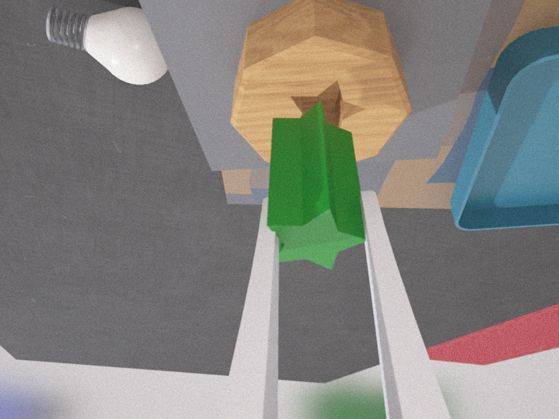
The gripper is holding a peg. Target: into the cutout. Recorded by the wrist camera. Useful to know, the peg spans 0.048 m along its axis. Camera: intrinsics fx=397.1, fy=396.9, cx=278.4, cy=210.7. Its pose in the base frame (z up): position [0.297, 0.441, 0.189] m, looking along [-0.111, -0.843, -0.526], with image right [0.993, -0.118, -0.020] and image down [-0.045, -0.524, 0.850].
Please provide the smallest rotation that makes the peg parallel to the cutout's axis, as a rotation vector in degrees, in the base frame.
[9, -1, 0]
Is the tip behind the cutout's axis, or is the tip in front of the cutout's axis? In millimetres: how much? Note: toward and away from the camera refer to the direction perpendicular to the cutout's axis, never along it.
5.0 mm in front
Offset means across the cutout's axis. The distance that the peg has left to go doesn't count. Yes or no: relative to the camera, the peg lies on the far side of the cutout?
No
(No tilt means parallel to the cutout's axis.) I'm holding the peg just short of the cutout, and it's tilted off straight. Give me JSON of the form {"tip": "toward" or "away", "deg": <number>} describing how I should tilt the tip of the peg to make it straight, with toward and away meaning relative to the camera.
{"tip": "toward", "deg": 9}
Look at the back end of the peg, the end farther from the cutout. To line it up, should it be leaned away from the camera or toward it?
Away
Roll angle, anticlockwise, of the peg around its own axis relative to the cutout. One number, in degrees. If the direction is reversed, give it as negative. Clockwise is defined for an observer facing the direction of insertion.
0
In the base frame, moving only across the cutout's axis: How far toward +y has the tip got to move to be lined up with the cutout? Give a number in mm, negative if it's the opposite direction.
-5.1
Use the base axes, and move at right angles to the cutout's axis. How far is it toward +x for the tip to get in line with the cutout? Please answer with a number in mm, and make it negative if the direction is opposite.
6.0
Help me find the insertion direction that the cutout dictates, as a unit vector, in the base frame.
[0.00, 0.00, -1.00]
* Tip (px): (309, 135)
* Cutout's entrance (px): (324, 111)
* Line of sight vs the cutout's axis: 44 degrees
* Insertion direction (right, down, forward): [0.02, -0.85, 0.53]
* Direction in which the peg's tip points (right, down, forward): [0.02, -0.76, 0.65]
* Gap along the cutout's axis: 16.3 mm
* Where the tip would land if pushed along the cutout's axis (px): (308, 103)
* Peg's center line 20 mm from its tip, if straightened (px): (310, 180)
